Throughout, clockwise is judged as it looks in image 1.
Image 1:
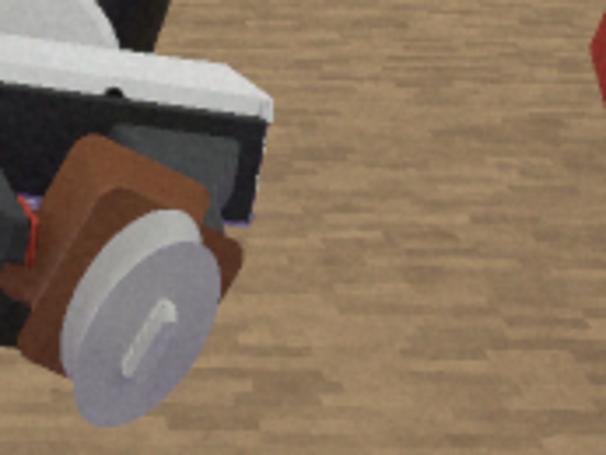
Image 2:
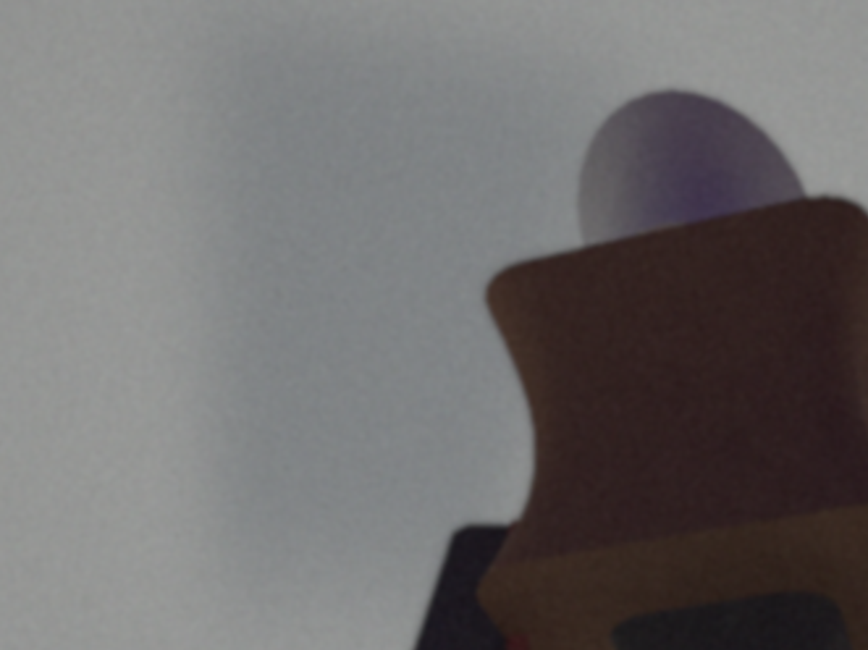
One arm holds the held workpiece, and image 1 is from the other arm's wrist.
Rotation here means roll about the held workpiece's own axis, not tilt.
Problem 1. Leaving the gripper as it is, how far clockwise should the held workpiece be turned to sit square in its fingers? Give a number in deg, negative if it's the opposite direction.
-18
